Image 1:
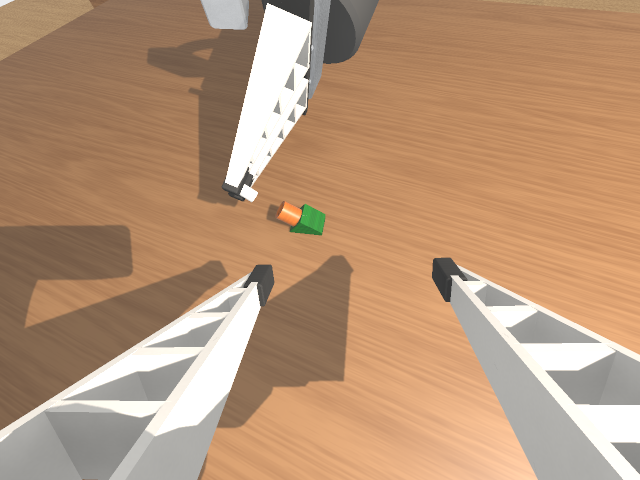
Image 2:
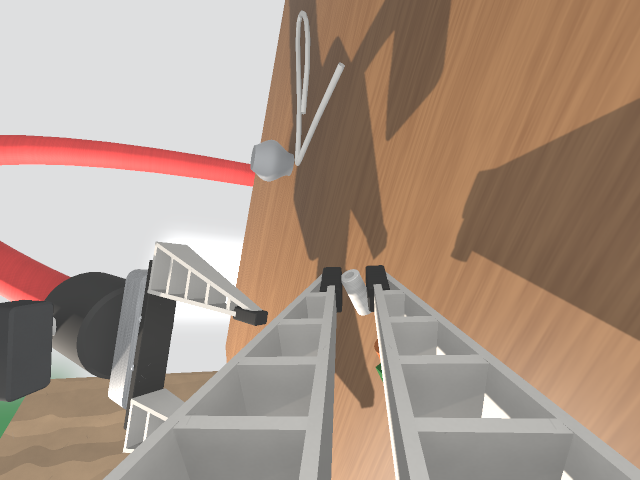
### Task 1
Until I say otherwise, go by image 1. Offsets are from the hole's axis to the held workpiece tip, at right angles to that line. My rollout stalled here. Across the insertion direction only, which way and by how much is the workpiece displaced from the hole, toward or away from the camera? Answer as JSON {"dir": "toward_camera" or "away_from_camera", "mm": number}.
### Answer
{"dir": "toward_camera", "mm": 3}
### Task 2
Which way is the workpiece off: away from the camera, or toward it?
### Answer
toward
